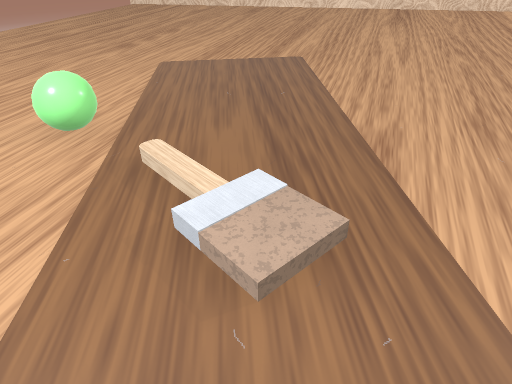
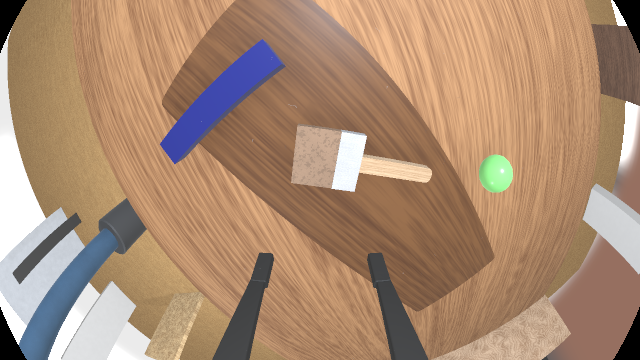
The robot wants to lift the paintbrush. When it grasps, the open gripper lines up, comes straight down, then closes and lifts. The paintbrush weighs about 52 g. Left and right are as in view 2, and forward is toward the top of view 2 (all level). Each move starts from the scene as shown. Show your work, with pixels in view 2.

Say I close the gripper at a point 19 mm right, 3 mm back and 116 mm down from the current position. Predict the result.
Open fingertips: (308, 187) and (364, 187)
Their height above the table: 3 mm
Way in: clear.
The fingers overlap it by 10 mm from their tips.
They meet a corner or a slope.
That's too steep for friction to hold.
Answer: It slips out as the fingers close.

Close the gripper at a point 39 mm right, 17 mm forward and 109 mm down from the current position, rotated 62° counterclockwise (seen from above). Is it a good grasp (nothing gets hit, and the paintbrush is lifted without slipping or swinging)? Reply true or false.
Open fingertips: (340, 197) and (371, 149)
Their height above the table: 9 mm
Way in: clear.
The fingers overlap it by 4 mm from their tips.
Width at the pads: 44 mm
Once gripped, the pads press on it about 20° from head-on.
Weight: about 52 g
Center of mass: (350, 161), 13 mm horizontally from the middle of where it's gripped
The pads can hold that.
Answer: true

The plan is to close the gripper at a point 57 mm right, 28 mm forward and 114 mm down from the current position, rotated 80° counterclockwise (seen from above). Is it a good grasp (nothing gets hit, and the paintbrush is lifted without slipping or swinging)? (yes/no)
Open fingertips: (364, 189) and (378, 135)
Their height above the table: 4 mm
Way in: clear.
The fingers overlap it by 8 mm from their tips.
Width at the pads: 17 mm
Once gripped, the pads press on it head-on.
Weight: about 52 g
Center of mass: (350, 161), 24 mm horizontally from the middle of where it's gripped
The pads can hold that.
Answer: yes
